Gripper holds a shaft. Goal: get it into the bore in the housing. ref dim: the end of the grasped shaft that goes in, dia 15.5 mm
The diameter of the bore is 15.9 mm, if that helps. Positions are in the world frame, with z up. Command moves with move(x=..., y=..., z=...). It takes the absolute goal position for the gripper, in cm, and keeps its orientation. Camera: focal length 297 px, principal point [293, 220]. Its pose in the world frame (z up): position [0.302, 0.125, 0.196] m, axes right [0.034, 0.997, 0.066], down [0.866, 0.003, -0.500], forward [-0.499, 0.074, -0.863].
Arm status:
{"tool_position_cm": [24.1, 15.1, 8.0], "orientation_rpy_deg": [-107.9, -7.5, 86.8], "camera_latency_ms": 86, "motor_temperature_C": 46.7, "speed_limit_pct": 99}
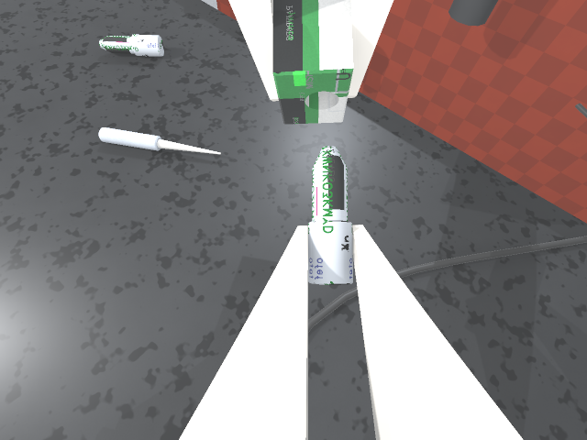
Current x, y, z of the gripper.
[24.1, 15.1, 8.0]
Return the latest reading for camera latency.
86 ms
